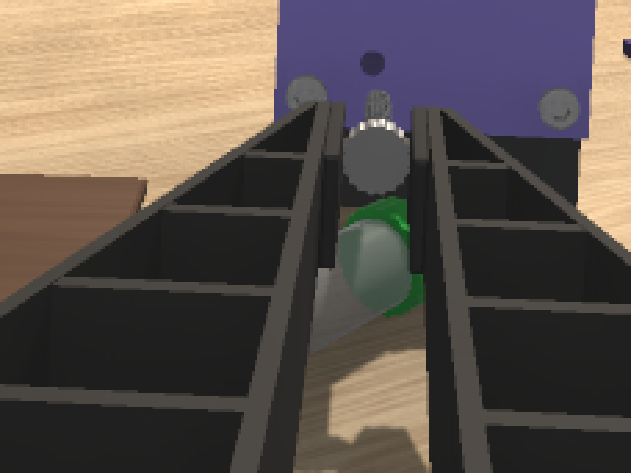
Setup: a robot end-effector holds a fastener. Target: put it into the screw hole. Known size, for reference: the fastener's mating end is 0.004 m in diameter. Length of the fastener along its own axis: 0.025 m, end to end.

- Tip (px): (378, 101)
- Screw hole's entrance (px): (372, 63)
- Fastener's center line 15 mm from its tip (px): (377, 134)
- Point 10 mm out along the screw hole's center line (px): (371, 81)
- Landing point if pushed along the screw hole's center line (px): (379, 66)
